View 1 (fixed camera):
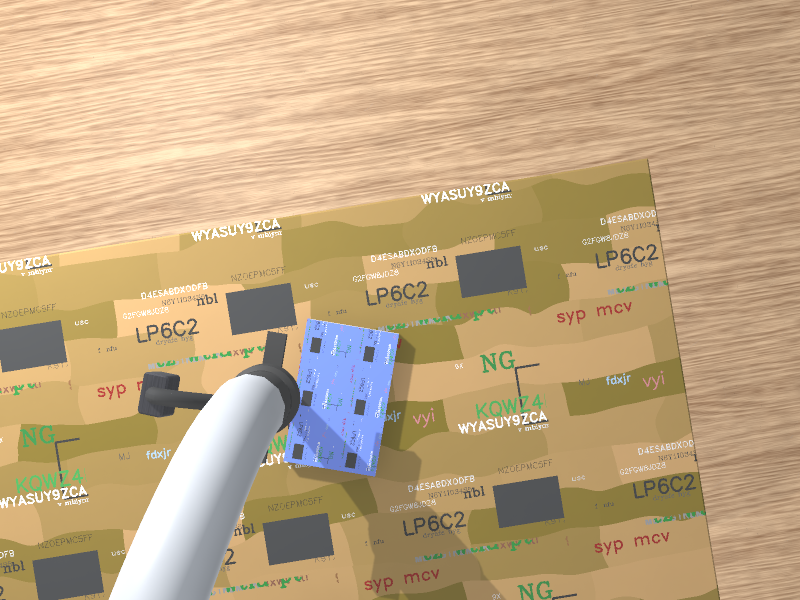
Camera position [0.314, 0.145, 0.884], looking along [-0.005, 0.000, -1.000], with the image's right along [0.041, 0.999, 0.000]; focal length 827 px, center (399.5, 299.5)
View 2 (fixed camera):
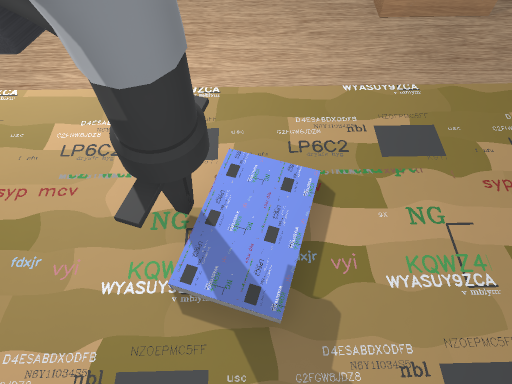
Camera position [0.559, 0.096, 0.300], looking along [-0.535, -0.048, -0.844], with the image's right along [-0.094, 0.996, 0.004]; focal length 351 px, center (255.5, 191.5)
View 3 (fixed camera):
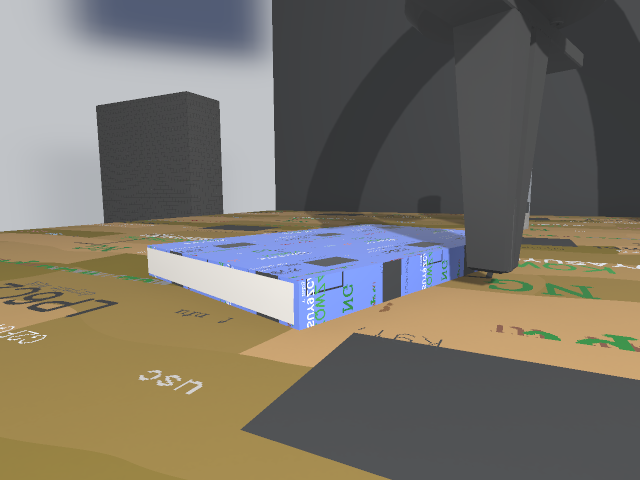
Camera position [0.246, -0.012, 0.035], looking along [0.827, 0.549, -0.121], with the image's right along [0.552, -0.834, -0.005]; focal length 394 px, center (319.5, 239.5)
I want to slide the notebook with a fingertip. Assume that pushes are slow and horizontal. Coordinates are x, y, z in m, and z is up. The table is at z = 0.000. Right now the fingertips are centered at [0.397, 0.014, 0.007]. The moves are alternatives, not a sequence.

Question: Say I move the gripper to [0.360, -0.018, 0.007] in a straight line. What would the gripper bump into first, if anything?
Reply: Nothing

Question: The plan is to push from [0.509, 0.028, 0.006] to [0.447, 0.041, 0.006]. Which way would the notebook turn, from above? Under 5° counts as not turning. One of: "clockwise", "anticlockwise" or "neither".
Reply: clockwise

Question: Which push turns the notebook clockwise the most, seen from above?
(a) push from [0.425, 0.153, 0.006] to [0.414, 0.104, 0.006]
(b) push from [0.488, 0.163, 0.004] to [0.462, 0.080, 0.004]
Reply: (b)

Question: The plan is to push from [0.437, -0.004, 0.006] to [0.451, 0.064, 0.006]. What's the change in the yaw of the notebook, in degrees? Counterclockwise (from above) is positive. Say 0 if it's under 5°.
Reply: 23

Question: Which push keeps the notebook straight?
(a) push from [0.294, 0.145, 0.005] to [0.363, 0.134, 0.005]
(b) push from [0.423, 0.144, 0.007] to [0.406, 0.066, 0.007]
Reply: (b)

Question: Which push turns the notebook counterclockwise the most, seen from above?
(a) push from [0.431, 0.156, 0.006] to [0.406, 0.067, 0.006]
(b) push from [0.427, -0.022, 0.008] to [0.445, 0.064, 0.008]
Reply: (b)

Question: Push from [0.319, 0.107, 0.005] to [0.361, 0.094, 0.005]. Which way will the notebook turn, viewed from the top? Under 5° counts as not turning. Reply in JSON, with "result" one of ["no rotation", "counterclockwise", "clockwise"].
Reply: {"result": "no rotation"}

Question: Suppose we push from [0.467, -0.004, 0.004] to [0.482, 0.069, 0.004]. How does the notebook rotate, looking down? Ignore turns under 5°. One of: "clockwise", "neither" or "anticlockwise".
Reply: anticlockwise

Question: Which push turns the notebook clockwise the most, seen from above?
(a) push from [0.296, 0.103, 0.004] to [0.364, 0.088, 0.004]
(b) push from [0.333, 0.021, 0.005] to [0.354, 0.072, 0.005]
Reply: (b)

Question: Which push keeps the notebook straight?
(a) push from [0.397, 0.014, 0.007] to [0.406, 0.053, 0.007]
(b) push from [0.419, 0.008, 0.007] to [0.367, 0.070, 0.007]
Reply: (a)
